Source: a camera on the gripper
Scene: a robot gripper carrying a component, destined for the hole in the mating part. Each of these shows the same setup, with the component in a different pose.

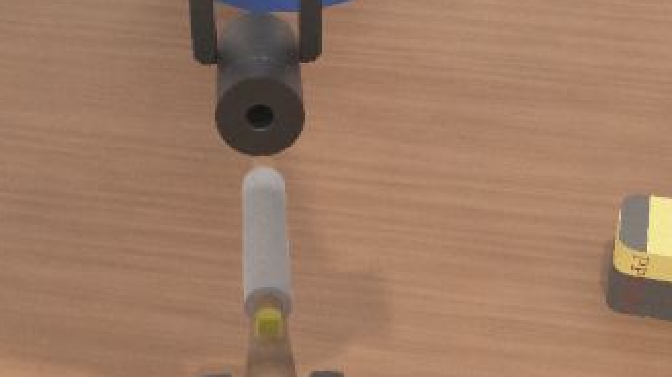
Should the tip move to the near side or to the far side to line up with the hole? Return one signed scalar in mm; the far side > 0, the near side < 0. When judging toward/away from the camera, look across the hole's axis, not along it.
0.1

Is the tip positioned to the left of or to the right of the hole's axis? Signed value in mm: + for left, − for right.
-0.2
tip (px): (263, 165)
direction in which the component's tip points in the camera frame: [-0.04, -0.62, 0.78]

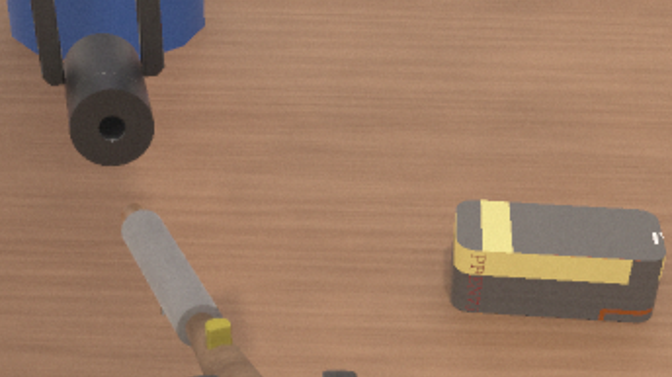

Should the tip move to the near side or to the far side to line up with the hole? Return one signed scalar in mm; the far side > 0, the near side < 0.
-0.6

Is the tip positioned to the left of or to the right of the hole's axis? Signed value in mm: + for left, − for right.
-1.0
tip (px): (132, 213)
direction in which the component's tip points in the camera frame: [-0.35, -0.49, 0.80]

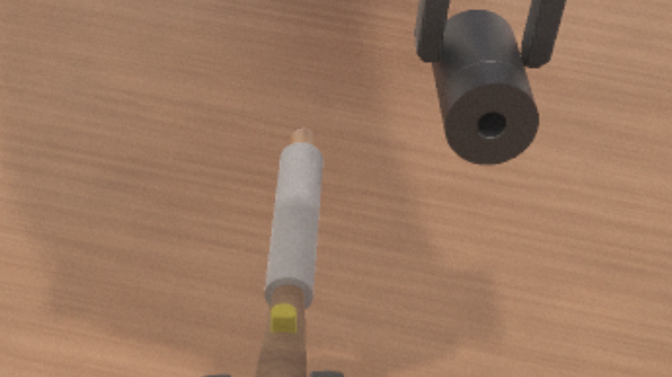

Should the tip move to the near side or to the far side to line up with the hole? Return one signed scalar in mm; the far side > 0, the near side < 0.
5.7

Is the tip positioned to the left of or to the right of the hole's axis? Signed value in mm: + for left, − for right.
27.3
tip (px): (303, 137)
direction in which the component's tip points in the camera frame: [0.06, -0.69, 0.72]

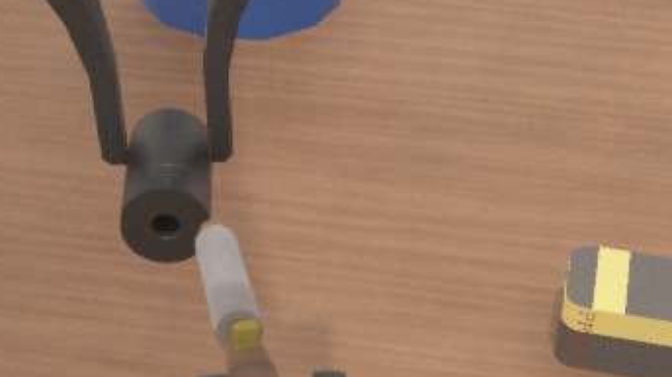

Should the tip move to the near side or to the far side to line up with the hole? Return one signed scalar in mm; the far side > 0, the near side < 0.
2.0

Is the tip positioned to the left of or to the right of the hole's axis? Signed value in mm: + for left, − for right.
-7.0
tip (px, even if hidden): (211, 230)
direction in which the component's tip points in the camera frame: [-0.17, -0.45, 0.88]

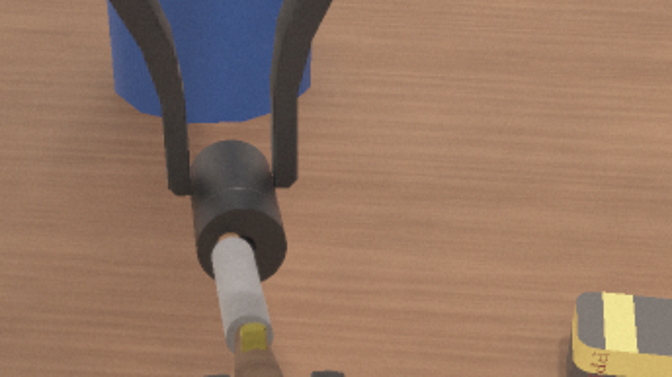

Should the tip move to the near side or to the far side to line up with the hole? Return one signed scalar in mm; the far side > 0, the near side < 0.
2.2

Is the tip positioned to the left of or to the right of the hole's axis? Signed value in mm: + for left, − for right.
1.7
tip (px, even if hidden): (229, 243)
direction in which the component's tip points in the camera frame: [-0.12, -0.41, 0.90]

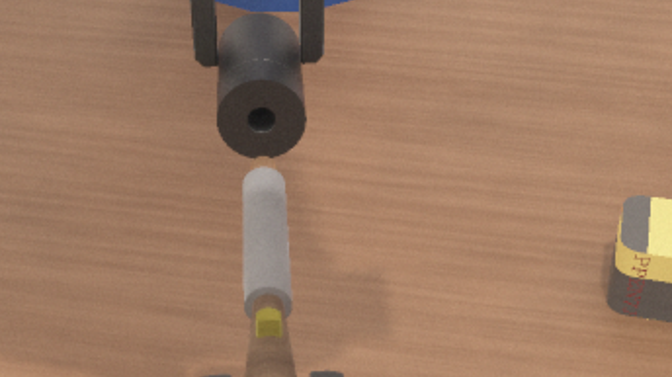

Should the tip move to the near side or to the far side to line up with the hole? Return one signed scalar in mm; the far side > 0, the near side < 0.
0.0

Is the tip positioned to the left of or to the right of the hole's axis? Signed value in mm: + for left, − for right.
0.0
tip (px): (263, 165)
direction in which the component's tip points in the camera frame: [-0.04, -0.62, 0.78]
